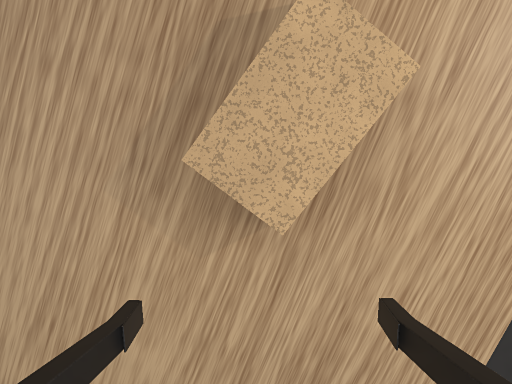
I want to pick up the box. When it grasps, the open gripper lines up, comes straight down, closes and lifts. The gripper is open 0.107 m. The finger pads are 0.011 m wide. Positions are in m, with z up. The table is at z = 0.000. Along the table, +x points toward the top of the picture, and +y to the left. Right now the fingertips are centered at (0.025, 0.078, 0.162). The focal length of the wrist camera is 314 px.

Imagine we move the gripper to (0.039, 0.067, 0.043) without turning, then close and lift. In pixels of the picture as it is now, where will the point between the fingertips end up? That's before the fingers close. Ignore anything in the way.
(272, 215)

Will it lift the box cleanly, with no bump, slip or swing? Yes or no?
No

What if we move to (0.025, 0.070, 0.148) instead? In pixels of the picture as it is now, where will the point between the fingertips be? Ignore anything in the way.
(275, 295)

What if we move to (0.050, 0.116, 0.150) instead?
(180, 249)

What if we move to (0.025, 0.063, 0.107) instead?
(283, 262)

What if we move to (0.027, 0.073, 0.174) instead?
(272, 322)

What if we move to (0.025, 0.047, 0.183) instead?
(339, 341)

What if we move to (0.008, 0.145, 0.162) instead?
(115, 344)

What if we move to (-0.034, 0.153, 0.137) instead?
(128, 382)
